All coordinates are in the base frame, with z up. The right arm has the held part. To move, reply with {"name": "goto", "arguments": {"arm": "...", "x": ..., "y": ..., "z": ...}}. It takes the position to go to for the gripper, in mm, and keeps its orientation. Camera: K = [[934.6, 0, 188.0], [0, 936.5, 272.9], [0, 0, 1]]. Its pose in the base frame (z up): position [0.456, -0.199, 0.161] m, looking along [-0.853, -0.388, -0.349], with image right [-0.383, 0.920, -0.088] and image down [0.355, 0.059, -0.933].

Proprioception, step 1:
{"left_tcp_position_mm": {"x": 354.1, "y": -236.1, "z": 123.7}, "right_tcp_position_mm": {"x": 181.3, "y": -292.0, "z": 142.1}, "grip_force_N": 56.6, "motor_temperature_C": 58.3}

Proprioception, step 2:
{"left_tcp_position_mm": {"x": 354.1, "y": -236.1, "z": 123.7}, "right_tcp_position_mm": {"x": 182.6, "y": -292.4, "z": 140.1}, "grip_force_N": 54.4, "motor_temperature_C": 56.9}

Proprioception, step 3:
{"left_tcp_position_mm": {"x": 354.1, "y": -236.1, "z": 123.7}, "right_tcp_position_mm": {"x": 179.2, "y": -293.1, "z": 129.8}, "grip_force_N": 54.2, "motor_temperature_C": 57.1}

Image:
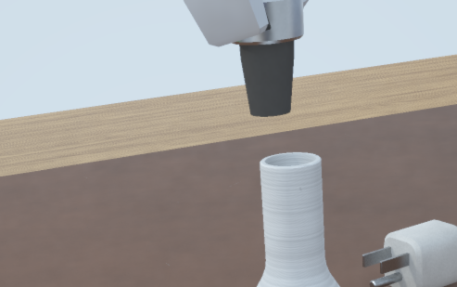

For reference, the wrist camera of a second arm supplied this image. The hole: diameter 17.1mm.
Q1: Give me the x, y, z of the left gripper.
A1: {"x": 354.1, "y": -236.1, "z": 123.7}
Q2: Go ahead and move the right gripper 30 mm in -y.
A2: {"name": "goto", "arguments": {"arm": "right", "x": 179.2, "y": -323.1, "z": 129.8}}
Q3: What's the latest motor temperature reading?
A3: 57.1 C
